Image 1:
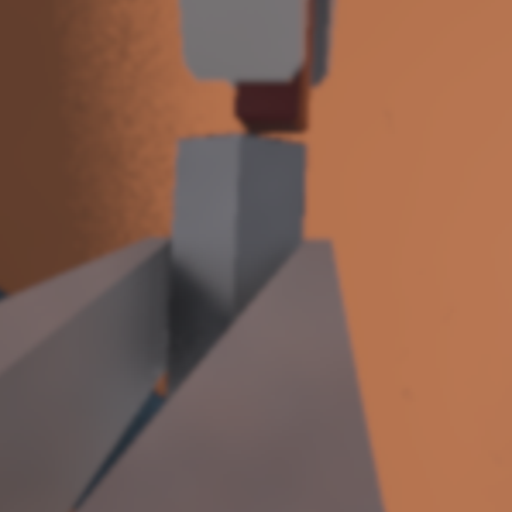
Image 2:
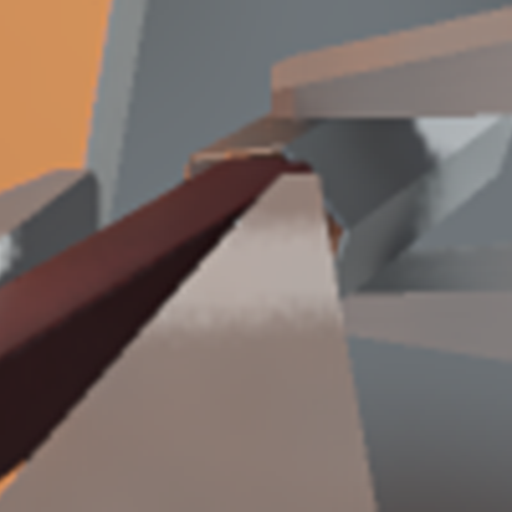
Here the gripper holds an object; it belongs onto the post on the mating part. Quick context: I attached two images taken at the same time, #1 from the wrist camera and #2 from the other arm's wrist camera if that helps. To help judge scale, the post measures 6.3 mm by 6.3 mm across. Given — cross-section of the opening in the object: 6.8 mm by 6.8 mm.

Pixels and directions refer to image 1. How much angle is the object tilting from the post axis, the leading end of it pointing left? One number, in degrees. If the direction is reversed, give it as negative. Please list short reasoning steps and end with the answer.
Leading end at (243, 146)
10 mm back along its center line: (239, 248)
If it were straight, that would be at (239, 248)
The difference has a component of 0.0 px left
At about 10.31 px/mm, that's 0.0 / 10.31 = 0.0 mm
Its tail end leans asin(0.0 / 10) = 0° that way
=> 0
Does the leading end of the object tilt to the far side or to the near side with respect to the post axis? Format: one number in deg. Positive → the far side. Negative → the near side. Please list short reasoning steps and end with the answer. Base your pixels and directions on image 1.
If it were straight, the object would be seen about 78° from end-on
It's seen about 78° from end-on
Its tail end leans 78 - 78 = 0°
=> 0
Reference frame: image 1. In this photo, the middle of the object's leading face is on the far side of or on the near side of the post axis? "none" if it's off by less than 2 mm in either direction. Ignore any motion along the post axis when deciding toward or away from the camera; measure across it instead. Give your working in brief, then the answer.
Image 1: leading end at (243, 146), post at (271, 128)
Image 2: leading end at (252, 239), post at (272, 202)
Let g be the gap along the axis, d the offset away from image 1's camera, and s the offset to the right in image 1
s ≈ -2.6 mm
In image 1 it looks 1.9 mm out along the axis: 0.98 g + 0.22 d = 1.9
In image 2 it looks -2.6 mm out along the axis: 0.45 g - 0.83 d + 0.33 s = -2.6
Solving: g = 1.3 mm, d = 2.8 mm
=> far side
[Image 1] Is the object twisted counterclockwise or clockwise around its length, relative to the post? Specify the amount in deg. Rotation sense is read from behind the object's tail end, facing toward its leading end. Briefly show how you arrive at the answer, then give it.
Across its leading end, its midline runs from (187, 151) to (302, 142)
Matched to the post, that would run from (177, 146) to (311, 147)
So it's rolled about 20° counterclockwise
=> counterclockwise, 20°
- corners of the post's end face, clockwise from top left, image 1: (238, 122), (293, 122), (303, 134), (250, 134)
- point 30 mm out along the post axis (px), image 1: (261, 444)
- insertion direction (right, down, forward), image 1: [0.00, -0.98, 0.20]
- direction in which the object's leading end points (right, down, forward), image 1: [0.00, -0.98, 0.20]
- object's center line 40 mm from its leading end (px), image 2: (432, 118)
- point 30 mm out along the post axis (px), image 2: (413, 111)
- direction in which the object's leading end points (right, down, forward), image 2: [-0.21, 0.18, -0.96]
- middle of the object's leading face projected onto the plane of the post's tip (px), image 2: (244, 245)
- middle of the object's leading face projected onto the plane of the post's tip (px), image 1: (244, 133)
